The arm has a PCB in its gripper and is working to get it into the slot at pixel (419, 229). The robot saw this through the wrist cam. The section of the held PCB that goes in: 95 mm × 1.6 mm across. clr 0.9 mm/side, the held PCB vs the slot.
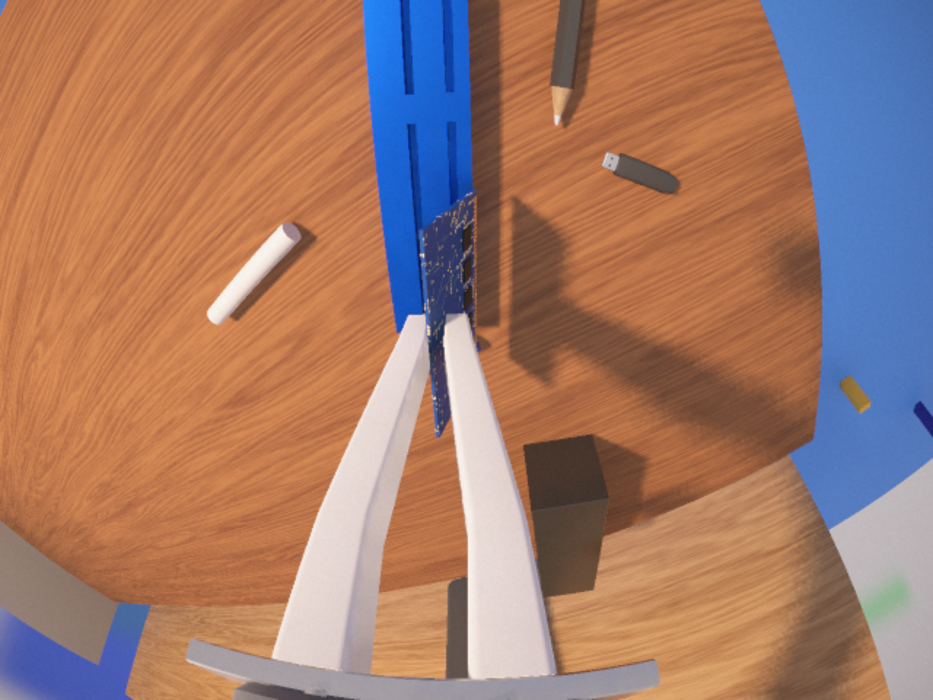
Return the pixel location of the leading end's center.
(475, 288)
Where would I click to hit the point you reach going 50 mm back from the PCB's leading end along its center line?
(433, 347)
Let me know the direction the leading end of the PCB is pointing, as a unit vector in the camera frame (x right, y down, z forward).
[0.33, -0.56, 0.76]
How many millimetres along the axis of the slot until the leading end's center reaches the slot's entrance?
6.1 mm
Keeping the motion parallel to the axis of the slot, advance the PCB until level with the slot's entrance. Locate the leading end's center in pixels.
(475, 282)
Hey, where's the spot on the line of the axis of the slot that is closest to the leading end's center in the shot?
(417, 234)
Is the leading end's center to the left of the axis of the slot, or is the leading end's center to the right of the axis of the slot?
right
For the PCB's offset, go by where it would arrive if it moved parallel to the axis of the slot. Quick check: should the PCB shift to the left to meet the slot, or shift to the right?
It should shift to the left.
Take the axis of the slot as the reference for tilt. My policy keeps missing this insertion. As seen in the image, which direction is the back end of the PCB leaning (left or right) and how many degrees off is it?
Left, 19.5 degrees
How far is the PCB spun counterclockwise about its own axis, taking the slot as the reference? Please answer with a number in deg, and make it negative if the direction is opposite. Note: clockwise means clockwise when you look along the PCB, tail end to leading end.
-0.4
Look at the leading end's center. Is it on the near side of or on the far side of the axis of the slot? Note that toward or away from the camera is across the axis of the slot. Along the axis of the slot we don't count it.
far side
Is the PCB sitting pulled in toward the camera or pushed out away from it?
Pushed out away from the camera, 24.5 mm.
